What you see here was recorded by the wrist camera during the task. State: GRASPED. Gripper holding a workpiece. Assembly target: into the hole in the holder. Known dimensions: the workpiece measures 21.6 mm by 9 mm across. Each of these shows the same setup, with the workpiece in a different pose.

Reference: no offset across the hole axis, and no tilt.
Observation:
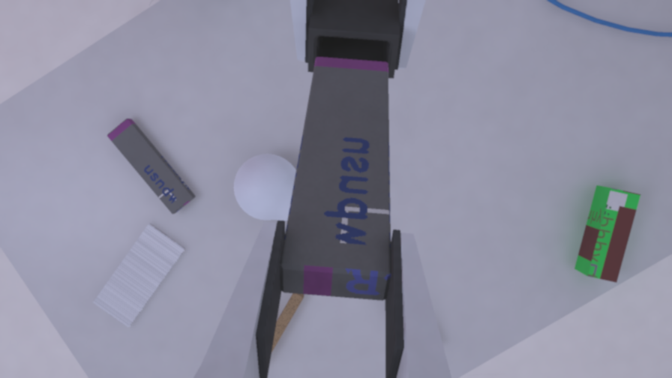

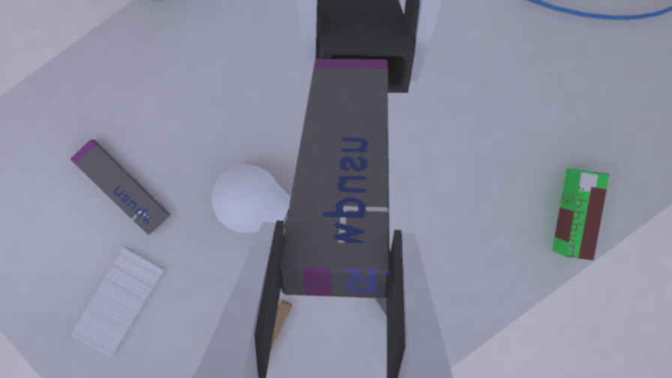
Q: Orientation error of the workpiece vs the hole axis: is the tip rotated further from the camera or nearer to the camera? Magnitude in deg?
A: 2.2° further
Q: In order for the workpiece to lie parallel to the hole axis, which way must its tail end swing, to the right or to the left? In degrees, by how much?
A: 7.0° right
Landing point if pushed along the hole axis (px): [350, 68]
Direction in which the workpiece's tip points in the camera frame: [0.06, -0.68, 0.73]

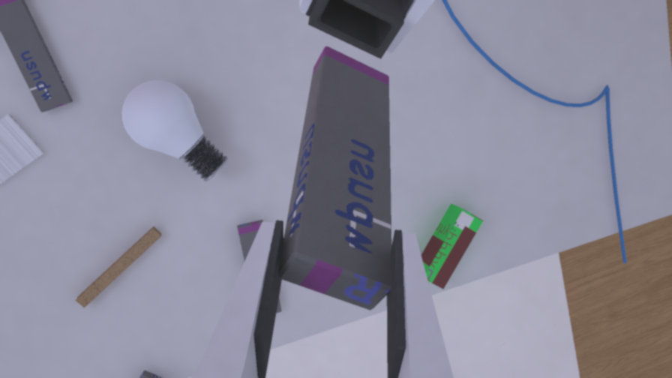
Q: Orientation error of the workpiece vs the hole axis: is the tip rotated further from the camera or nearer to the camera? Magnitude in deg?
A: 1.7° further
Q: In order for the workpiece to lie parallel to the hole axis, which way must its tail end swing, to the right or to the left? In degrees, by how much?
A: 1.4° right
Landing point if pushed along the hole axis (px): [352, 29]
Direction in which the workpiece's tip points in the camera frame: [0.06, -0.68, 0.73]

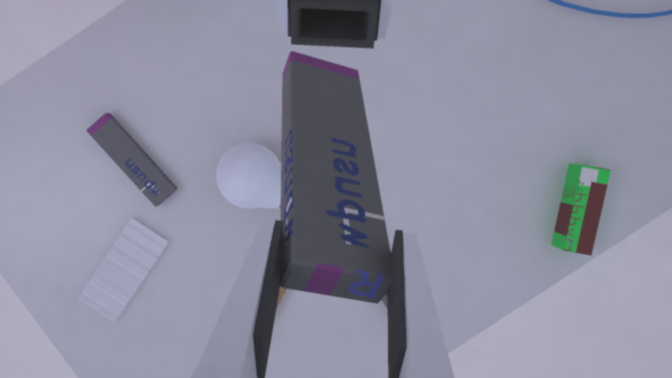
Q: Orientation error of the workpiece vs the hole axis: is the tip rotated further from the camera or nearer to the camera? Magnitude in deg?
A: 0.3° further
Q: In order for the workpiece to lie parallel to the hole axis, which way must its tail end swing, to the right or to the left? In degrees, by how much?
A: 4.1° left
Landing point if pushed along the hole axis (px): [322, 35]
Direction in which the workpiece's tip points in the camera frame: [-0.06, -0.68, 0.73]

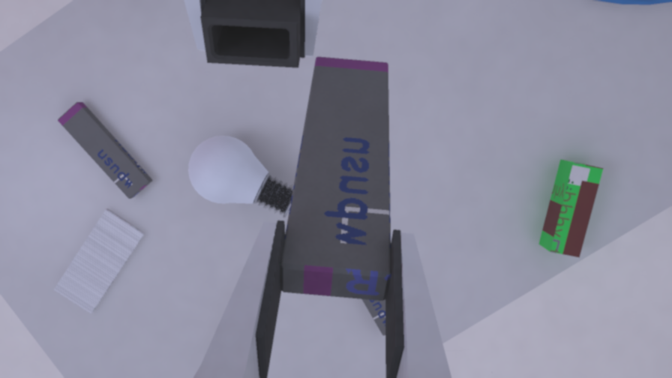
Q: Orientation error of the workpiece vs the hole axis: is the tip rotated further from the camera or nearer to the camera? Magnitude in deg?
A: 3.0° further
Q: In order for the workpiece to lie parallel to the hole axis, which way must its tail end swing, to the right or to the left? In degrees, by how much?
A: 1.8° right
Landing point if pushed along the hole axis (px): [351, 67]
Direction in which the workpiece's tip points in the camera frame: [0.06, -0.68, 0.73]

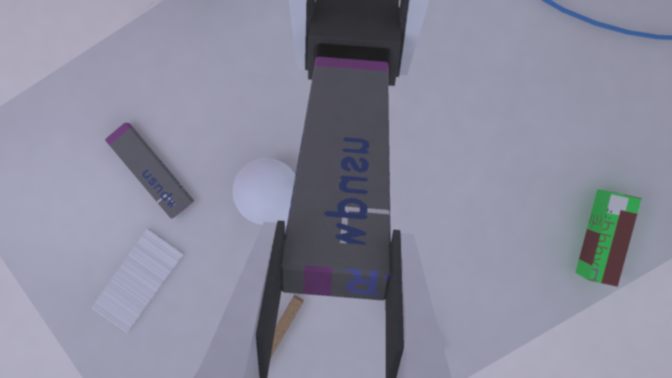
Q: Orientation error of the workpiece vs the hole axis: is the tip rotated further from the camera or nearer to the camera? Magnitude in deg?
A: 0.1° nearer
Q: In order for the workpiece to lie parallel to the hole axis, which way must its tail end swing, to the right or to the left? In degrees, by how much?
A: 0.2° right
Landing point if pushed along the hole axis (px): [351, 60]
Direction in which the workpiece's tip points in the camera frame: [0.06, -0.68, 0.73]

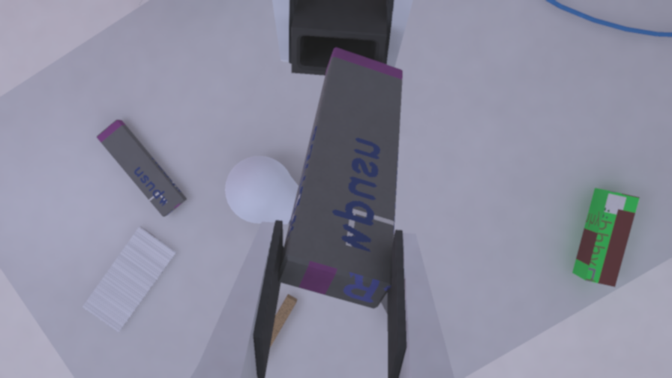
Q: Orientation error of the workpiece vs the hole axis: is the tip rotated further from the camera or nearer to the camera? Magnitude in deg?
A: 0.8° nearer
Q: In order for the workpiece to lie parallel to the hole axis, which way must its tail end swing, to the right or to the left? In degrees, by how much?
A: 3.1° right
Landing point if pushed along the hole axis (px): [364, 64]
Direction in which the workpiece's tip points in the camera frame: [0.12, -0.68, 0.72]

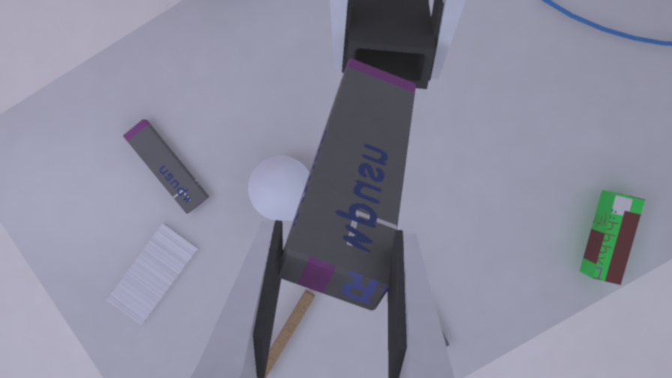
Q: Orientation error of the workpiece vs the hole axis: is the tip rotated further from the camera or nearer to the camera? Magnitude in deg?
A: 2.9° further
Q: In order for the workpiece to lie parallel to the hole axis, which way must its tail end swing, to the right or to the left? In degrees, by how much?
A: 6.3° right
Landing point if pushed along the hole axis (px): [378, 55]
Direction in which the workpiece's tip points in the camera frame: [0.17, -0.64, 0.75]
